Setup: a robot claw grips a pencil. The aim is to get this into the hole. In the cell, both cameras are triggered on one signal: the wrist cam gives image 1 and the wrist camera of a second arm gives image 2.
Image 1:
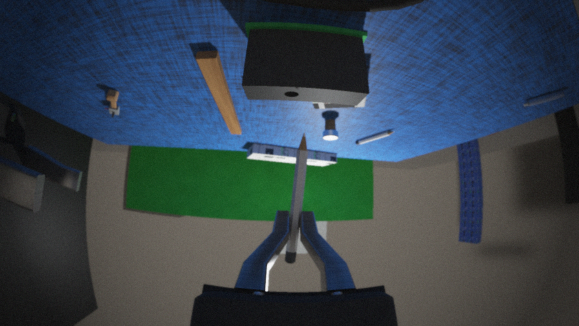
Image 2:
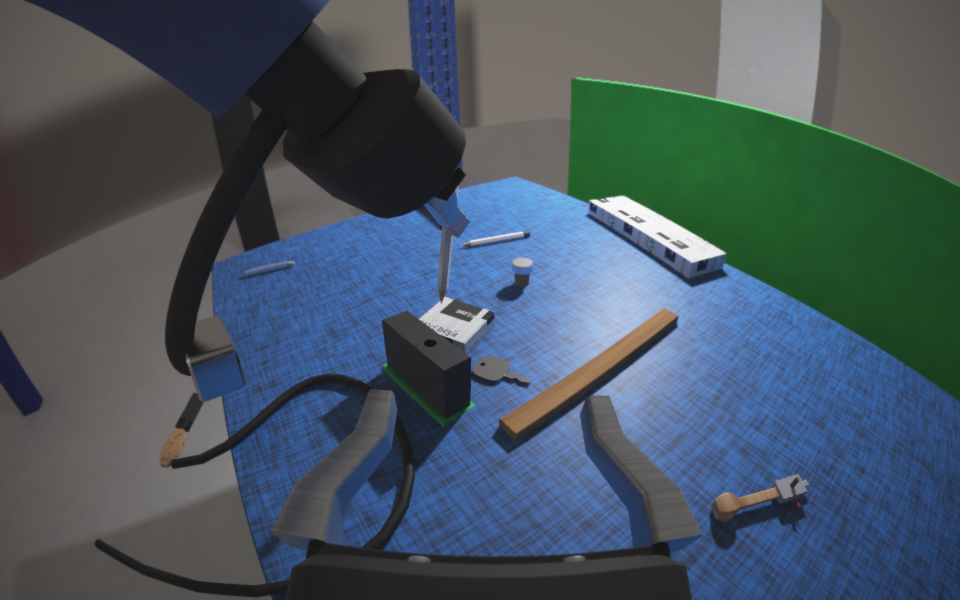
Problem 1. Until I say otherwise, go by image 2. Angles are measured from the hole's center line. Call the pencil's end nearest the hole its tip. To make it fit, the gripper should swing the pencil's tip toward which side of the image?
Right
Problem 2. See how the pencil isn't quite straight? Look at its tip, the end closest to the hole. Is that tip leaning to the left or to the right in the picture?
Left
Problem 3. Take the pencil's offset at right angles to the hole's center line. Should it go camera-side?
Yes.
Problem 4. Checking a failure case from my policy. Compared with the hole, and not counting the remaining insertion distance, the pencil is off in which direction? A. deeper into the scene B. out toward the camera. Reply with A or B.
A
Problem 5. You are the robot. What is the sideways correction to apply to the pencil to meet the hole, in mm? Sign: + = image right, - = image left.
-8.0 mm
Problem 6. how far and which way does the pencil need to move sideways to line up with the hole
8.0 mm left
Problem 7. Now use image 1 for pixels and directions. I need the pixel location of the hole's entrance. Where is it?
(291, 94)
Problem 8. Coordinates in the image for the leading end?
(304, 132)
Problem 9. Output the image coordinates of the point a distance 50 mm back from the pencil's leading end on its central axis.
(296, 209)
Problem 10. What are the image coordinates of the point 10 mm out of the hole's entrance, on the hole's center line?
(290, 110)
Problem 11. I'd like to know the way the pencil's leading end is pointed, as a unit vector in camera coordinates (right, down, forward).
[0.11, -0.99, 0.02]
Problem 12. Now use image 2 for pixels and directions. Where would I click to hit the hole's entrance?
(430, 343)
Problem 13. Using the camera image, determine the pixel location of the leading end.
(441, 303)
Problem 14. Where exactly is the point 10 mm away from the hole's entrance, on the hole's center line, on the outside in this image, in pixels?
(429, 330)
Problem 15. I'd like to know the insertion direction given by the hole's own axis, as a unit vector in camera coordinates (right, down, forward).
[-0.03, 0.87, 0.50]
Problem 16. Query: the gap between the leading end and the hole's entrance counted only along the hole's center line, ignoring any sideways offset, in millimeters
18.7 mm
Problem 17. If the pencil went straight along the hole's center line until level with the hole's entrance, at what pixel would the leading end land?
(441, 327)
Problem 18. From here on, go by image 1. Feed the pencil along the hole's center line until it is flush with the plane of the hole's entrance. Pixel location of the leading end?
(304, 105)
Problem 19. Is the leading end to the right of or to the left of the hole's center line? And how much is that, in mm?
Right, 8.5 mm
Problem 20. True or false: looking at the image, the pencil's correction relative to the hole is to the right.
False
